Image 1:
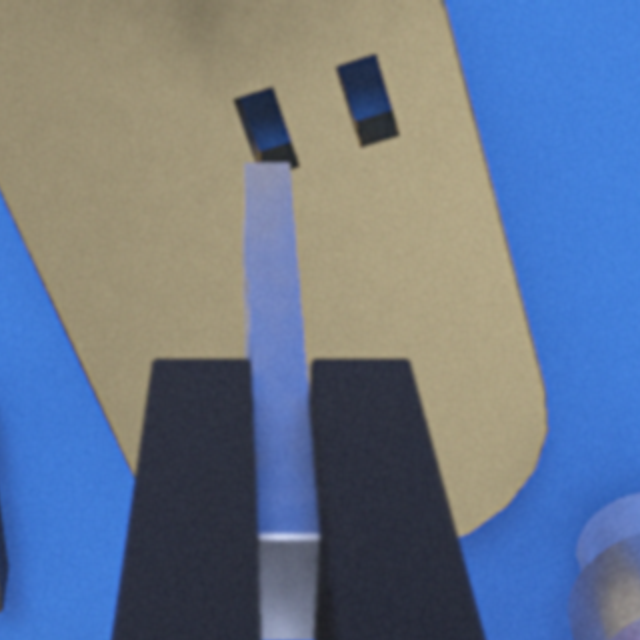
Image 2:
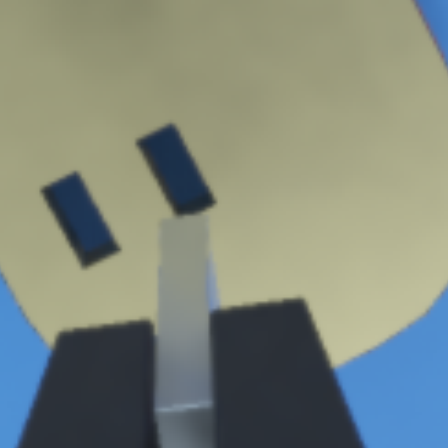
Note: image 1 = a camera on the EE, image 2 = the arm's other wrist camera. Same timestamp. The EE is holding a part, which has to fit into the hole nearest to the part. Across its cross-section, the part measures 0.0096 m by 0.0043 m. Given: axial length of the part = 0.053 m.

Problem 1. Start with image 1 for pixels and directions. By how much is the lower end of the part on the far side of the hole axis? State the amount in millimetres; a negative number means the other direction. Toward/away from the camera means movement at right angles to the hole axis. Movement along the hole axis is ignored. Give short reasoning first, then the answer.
Image 1: tip at (265, 208), hole at (267, 133)
Image 2: tip at (190, 264), hole at (176, 172)
Let g be the gap along the axis, d the offset away from image 1's camera, and s the offset to the right in image 1
s ≈ -0.7 mm
In image 1 it looks 6.8 mm out along the axis: 0.43 g + 0.9 d = 6.8
In image 2 it looks 8.6 mm out along the axis: 0.24 g - 0.94 d + 0.25 s = 8.6
Solving: g = 23.0 mm, d = -3.5 mm
Final answer: -3.5
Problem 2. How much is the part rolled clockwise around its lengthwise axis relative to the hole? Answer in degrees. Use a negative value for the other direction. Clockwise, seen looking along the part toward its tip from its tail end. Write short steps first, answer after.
Across its tip, its midline runs from (242, 208) to (288, 208)
Matched to the hole, that would run from (243, 214) to (287, 201)
So it's rolled about 19° clockwise
Final answer: 19
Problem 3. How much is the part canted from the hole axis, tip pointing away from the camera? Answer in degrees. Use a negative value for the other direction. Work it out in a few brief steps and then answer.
If it were straight, the part would be seen about 28° from end-on
It's seen about 29° from end-on
Its tail end leans 29 - 28 = 1° further from the camera, so its tip points nearer to the camera
Final answer: -1
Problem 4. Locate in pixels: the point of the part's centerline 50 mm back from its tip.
(285, 561)
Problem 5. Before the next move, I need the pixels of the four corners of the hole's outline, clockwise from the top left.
(232, 98), (273, 85), (300, 167), (261, 179)
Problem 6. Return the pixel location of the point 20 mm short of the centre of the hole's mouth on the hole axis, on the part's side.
(274, 225)
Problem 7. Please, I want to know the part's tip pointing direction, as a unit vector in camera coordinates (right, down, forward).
[0.00, -0.62, 0.78]
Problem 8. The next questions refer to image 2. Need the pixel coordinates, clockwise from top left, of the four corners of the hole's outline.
(134, 141), (173, 121), (217, 204), (178, 223)
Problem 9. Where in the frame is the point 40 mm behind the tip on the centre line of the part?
(192, 408)
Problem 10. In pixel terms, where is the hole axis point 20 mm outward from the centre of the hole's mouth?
(175, 224)
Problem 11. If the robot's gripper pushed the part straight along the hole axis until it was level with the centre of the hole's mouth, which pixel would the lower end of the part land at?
(190, 202)
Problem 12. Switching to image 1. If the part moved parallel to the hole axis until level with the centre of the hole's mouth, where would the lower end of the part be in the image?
(258, 104)
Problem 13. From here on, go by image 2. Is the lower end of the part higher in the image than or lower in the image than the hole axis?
lower
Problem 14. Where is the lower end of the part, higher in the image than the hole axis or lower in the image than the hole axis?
lower
